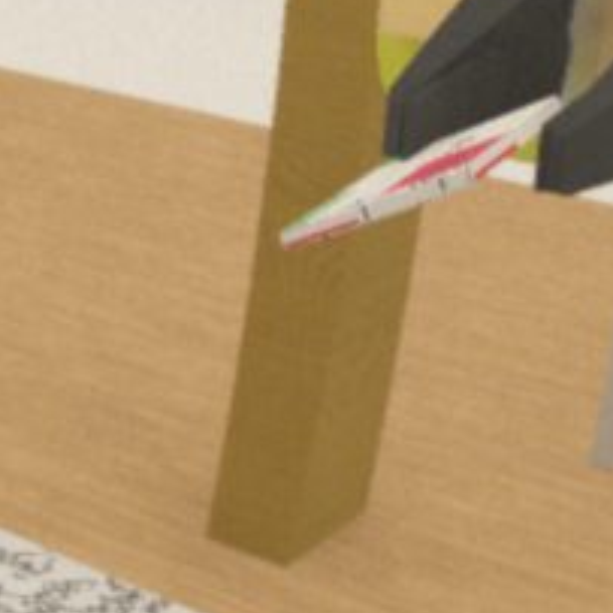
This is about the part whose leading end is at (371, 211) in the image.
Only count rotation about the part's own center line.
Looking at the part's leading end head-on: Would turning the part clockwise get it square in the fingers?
Yes
